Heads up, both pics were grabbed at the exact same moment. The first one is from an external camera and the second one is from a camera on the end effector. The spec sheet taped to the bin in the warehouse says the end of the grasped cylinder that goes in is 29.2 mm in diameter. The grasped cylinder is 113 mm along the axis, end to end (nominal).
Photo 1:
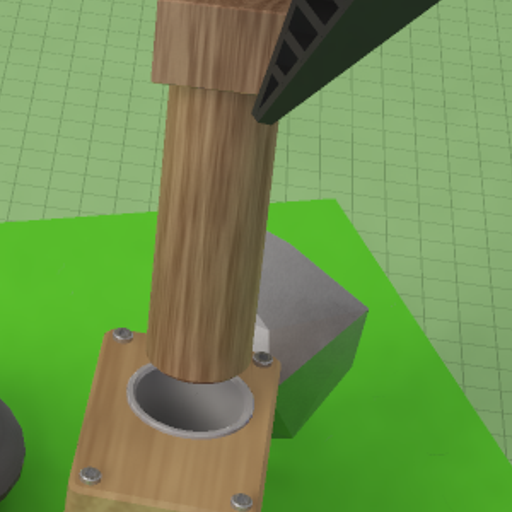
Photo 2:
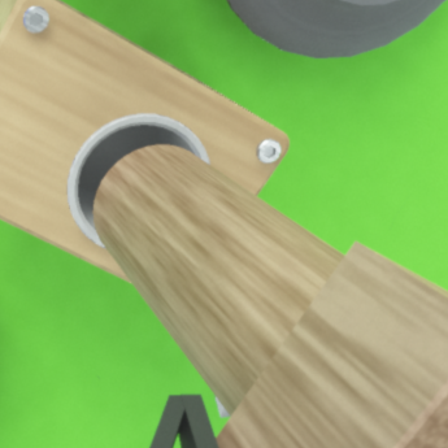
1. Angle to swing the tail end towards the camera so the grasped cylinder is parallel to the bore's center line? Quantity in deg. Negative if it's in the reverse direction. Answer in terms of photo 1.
3
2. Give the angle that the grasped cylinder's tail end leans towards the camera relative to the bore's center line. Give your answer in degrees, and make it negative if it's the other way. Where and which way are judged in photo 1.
-3
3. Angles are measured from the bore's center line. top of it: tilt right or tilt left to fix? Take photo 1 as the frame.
right
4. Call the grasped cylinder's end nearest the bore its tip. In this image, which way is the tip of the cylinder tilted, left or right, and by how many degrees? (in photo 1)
Right, 3 degrees
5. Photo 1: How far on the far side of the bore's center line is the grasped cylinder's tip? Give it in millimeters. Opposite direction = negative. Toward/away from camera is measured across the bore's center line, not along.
0.3
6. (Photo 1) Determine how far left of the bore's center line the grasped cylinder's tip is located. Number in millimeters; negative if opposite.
-0.2
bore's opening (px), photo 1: (190, 395)
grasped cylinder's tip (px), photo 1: (197, 359)
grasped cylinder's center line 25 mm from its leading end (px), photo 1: (205, 281)
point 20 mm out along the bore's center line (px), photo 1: (200, 337)
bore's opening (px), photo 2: (140, 187)
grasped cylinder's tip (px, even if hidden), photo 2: (152, 204)
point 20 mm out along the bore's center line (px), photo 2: (159, 214)
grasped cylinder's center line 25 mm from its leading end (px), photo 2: (190, 241)
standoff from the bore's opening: 12.3 mm
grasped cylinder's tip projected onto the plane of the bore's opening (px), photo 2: (140, 188)
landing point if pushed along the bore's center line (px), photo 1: (191, 394)
